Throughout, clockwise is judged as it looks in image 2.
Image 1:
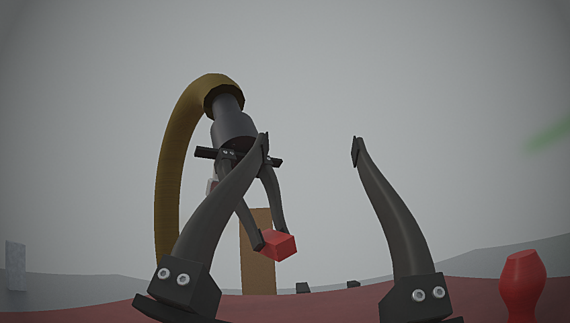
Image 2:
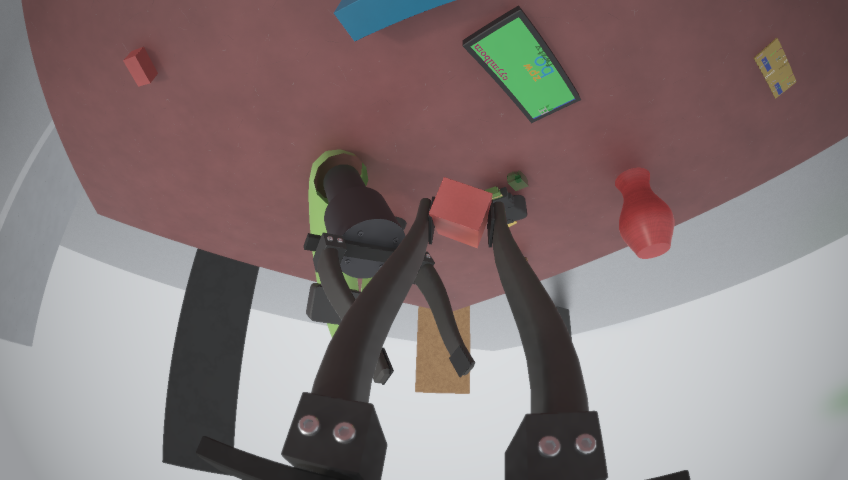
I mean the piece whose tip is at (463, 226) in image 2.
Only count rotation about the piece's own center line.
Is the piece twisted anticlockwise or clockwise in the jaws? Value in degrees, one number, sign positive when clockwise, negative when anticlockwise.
18

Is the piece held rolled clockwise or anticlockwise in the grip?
clockwise

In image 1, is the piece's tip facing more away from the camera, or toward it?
toward
